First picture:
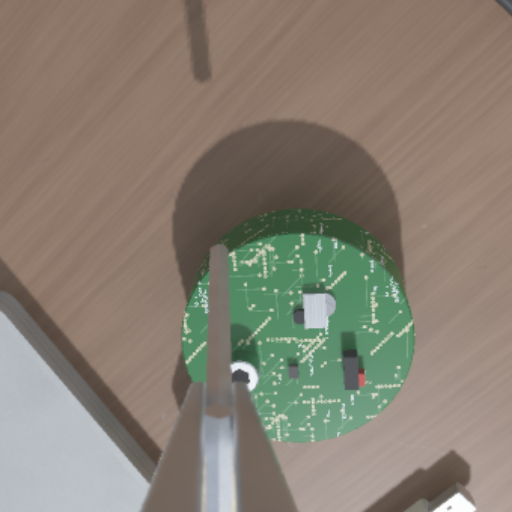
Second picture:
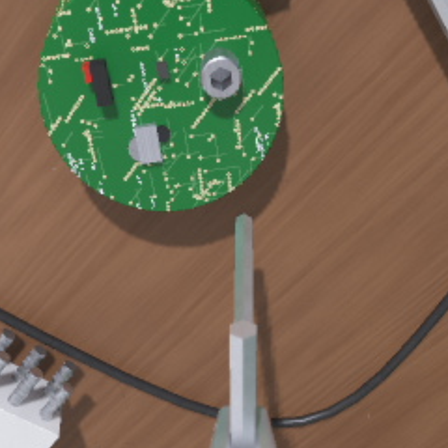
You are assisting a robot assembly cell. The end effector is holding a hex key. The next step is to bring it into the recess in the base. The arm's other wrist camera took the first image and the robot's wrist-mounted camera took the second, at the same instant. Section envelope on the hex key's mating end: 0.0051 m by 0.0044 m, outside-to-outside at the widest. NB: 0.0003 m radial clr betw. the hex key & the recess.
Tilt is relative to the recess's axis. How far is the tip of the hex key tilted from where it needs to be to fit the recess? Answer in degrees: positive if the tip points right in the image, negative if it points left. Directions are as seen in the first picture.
-4.8°
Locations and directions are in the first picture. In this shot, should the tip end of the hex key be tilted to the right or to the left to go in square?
It should be tilted to the right.
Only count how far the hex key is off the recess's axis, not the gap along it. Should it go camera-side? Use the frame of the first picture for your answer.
No.
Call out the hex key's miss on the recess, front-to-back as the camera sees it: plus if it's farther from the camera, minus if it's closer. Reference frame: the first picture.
-35 mm
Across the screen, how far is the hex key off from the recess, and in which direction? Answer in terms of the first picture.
11 mm to the left
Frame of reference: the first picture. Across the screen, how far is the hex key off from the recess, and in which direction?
11 mm to the left
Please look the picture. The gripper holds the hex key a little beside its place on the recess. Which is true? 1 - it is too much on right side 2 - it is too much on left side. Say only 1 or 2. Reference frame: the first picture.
2
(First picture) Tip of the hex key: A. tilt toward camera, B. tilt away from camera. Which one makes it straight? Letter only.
A
